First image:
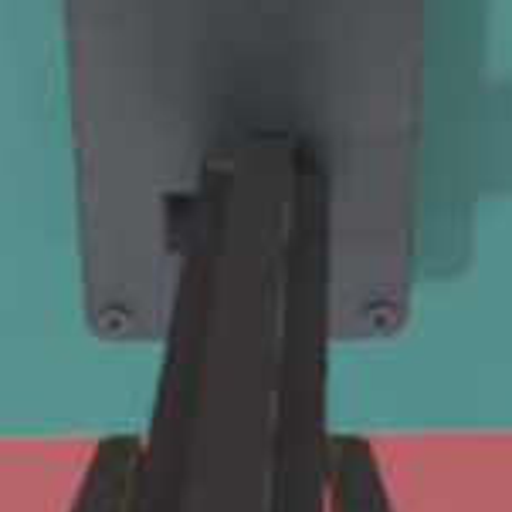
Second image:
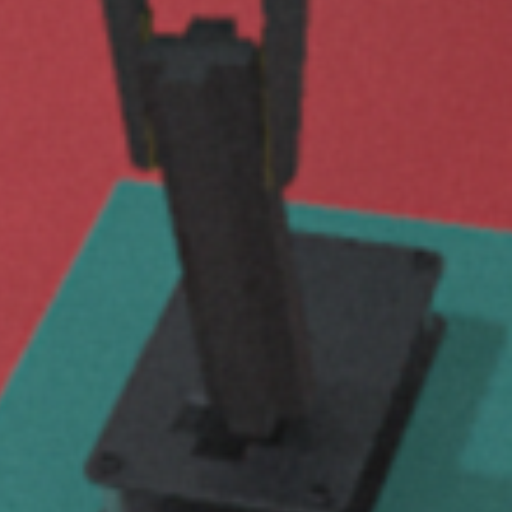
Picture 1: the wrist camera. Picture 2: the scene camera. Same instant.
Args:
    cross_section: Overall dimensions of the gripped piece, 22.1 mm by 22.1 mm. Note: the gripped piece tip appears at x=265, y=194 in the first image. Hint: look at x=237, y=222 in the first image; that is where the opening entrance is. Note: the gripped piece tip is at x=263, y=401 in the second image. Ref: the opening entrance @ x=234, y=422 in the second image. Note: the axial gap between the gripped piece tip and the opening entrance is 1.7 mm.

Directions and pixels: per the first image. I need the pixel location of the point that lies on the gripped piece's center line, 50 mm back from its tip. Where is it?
x=246, y=381
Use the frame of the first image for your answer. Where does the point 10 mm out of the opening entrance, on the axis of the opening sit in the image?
x=237, y=252
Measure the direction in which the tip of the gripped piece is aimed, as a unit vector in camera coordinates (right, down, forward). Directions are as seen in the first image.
[0.05, -0.43, 0.90]
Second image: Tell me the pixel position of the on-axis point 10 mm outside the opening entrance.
x=230, y=386
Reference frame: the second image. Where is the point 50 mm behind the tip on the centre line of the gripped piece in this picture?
x=228, y=215
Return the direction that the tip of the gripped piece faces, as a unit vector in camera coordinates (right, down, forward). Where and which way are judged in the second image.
[0.08, 0.69, 0.72]
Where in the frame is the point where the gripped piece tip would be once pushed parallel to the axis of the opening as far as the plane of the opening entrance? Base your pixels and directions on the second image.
x=264, y=407
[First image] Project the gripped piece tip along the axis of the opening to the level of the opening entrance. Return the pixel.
x=265, y=190
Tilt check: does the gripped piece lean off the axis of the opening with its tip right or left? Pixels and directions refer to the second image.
Right
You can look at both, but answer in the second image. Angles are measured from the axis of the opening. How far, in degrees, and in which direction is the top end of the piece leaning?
5° to the left
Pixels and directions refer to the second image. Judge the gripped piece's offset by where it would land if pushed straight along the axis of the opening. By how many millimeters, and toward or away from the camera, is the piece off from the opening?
4 mm away from the camera.
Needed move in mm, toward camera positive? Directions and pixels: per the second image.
4 mm
